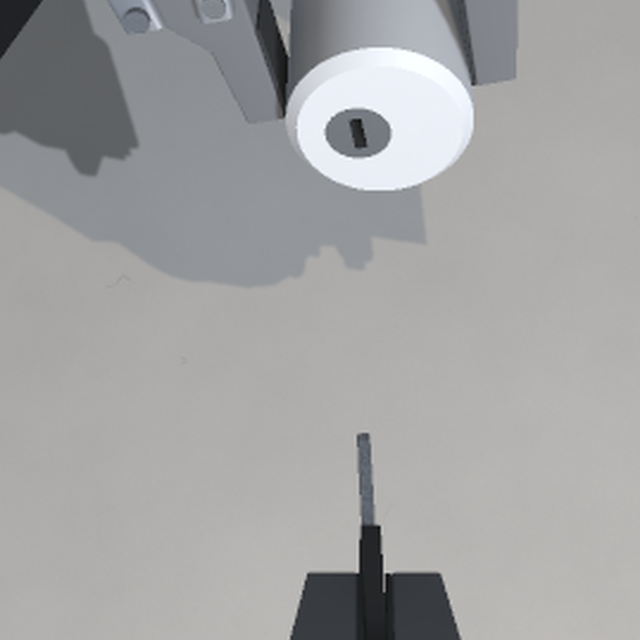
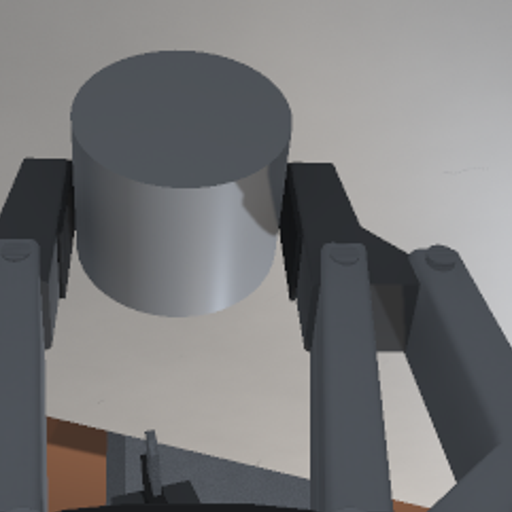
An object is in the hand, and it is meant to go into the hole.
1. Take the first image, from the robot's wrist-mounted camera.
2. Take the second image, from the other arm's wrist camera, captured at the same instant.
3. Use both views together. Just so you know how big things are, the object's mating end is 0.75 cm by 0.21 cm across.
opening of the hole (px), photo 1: (358, 133)
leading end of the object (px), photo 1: (363, 436)
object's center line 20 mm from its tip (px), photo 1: (368, 538)
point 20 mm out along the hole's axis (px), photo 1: (357, 211)
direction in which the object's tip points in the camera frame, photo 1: [-0.06, -0.89, 0.46]
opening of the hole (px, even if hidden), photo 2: (153, 249)
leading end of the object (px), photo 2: (151, 434)
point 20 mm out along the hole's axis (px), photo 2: (152, 316)
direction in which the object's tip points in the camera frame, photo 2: [-0.01, -0.81, -0.59]
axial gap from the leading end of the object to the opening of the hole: 68.0 mm
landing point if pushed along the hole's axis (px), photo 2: (156, 235)
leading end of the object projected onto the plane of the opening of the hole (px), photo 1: (364, 146)
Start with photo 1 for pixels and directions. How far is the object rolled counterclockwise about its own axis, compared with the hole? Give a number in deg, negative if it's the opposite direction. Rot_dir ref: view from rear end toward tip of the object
-10
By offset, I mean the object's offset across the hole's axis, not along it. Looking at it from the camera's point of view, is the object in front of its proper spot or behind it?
behind
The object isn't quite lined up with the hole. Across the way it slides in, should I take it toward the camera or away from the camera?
toward
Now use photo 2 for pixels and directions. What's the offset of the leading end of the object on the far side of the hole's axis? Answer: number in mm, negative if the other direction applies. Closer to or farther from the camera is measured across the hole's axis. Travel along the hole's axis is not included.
3.7
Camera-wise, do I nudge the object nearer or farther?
nearer
